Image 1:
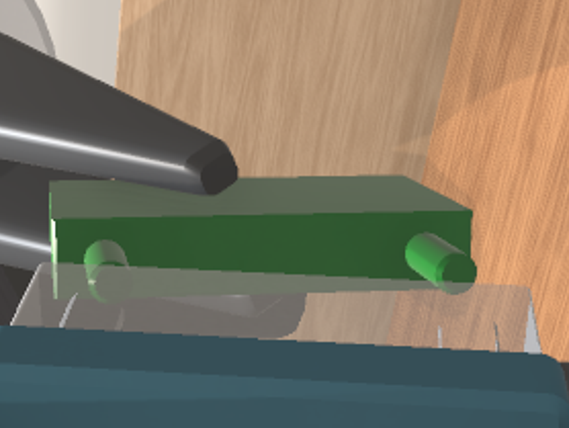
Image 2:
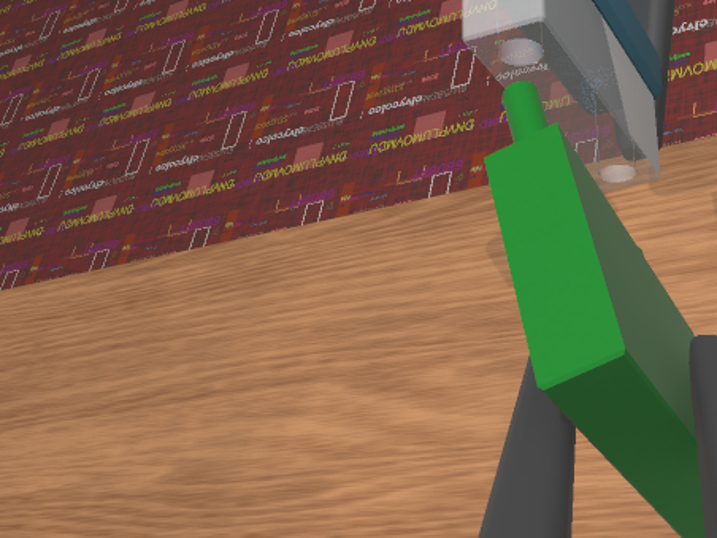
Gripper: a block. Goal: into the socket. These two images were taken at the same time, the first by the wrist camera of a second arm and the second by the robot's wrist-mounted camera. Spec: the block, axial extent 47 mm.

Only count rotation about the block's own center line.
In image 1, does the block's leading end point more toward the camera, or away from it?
toward
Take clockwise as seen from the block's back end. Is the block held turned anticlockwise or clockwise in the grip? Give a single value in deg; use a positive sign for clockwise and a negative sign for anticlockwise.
-23
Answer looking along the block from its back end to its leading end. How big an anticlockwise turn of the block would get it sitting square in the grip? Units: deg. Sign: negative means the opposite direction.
-23
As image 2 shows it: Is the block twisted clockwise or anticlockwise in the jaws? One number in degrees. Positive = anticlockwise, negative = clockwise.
+23
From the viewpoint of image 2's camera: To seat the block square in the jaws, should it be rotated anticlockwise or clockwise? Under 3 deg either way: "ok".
clockwise
